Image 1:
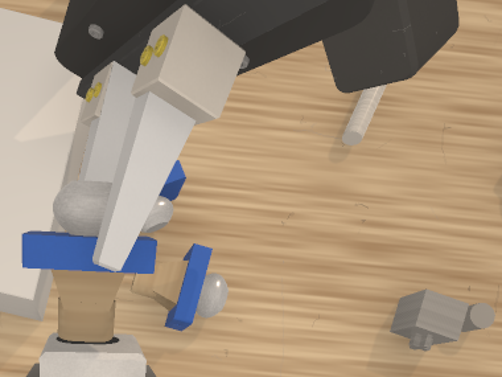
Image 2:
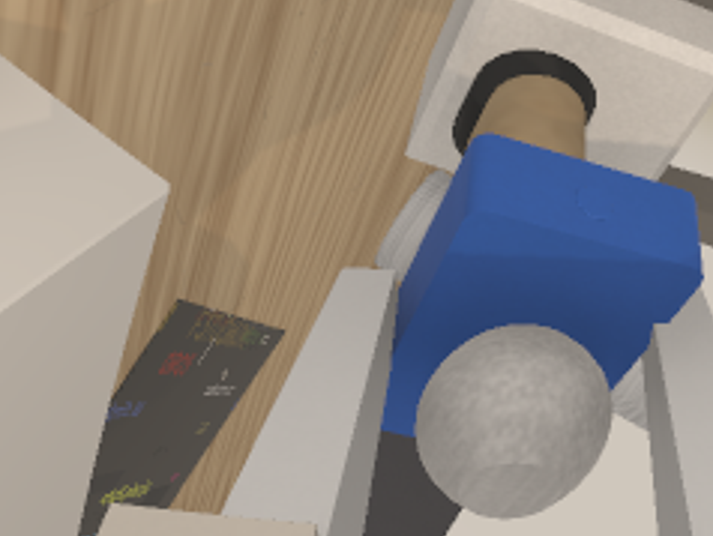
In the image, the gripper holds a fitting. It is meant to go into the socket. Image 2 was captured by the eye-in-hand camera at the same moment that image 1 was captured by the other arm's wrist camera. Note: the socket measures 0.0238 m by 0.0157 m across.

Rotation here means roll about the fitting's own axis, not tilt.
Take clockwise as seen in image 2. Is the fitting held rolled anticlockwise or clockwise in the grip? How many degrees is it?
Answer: Clockwise, 19°
